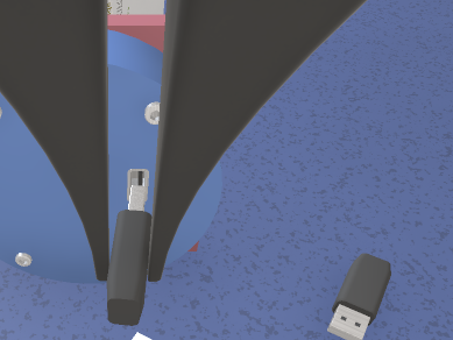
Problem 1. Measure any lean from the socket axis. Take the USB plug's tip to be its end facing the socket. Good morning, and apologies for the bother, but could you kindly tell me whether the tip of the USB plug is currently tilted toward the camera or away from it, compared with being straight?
Toward
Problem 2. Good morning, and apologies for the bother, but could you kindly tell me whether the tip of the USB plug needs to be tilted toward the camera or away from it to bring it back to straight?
Away
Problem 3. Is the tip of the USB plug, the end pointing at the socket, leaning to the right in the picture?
Yes
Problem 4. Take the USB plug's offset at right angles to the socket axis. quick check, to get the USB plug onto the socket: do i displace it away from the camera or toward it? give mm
away from the camera, 6.3 mm
